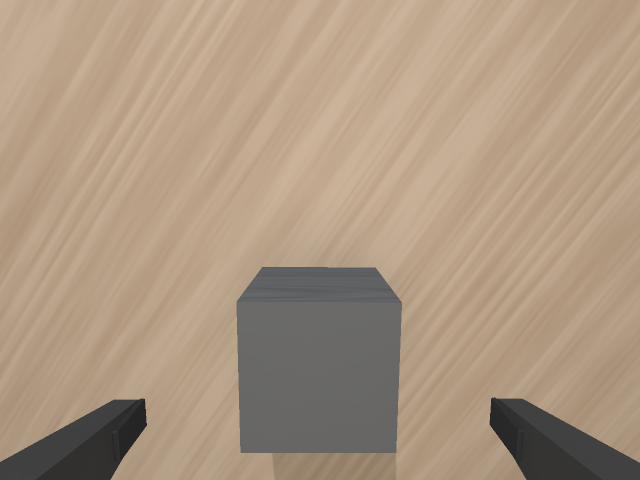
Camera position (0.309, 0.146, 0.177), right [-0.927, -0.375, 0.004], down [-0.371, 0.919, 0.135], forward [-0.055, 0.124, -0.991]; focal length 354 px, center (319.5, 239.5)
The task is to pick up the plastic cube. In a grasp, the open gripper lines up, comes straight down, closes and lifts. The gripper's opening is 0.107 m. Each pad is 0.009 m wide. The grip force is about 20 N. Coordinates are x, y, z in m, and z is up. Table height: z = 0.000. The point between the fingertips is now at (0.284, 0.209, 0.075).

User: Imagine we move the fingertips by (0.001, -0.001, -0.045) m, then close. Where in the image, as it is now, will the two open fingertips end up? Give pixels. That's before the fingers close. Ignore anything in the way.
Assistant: (194, 344) and (440, 344)

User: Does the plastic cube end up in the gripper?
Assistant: Yes
